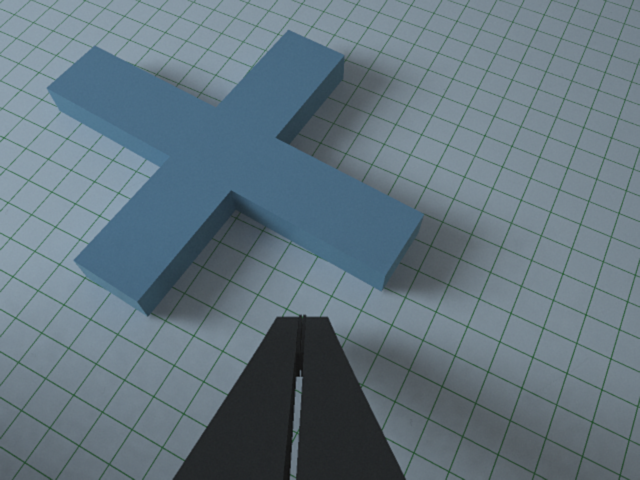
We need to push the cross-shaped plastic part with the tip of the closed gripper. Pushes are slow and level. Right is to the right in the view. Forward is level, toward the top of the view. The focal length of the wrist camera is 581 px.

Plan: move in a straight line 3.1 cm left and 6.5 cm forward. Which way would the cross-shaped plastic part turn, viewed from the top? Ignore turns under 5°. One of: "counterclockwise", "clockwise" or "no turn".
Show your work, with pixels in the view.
The push goes from [302, 325] to [216, 148].
In the view, it goes mostly up.
The center of mass is at [225, 157].
The push's line passes through the center of mass.
Pushing up, through the center of mass, slides it with almost no turn.
Answer: no turn
